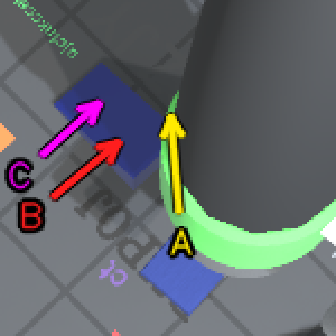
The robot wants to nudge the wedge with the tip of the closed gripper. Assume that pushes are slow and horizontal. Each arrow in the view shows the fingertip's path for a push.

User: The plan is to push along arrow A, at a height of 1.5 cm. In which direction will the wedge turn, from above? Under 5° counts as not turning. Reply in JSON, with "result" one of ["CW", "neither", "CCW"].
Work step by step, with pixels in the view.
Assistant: The push goes from (179, 210) to (171, 117).
In the view, it goes mostly up.
The center of mass is at (127, 133).
The push's line passes right of the center of mass.
Pushing up, right of the center of mass, turns it counterclockwise.
Answer: {"result": "CCW"}
